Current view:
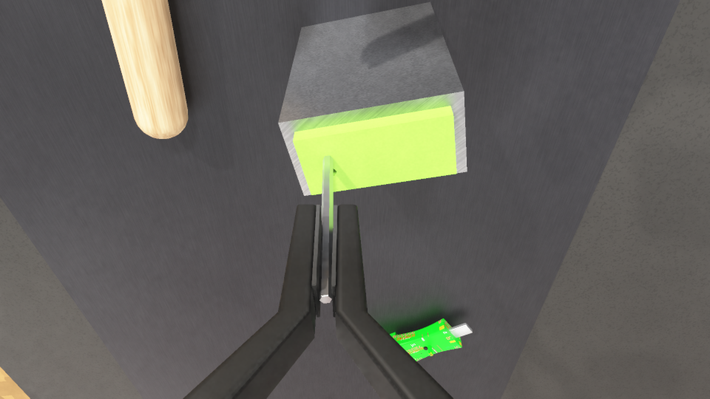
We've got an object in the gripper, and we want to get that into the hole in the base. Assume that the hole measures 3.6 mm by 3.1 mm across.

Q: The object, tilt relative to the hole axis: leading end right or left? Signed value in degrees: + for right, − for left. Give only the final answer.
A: -2
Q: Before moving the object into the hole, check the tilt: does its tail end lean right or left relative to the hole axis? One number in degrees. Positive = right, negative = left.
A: 2
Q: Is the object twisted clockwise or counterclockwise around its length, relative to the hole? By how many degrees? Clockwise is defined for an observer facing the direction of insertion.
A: Hard to tell from this view: somewhere between 29° clockwise and 1° counterclockwise. I'd look again from closer, or from another side.
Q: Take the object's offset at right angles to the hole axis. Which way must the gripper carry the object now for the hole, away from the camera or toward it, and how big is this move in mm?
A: Away from the camera, 5.2 mm.
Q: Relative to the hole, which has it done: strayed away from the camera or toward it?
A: toward
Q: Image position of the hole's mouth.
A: [331, 172]
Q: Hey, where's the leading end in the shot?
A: [328, 159]
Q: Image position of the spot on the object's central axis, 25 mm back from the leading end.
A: [327, 212]
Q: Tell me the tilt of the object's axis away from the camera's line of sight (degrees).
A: 35
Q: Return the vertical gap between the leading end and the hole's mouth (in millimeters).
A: 0.2
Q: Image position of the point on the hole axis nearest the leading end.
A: [331, 172]
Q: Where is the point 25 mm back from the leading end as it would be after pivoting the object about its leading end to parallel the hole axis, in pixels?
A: [323, 214]
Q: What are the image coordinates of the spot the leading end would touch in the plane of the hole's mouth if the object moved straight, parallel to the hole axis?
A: [328, 158]
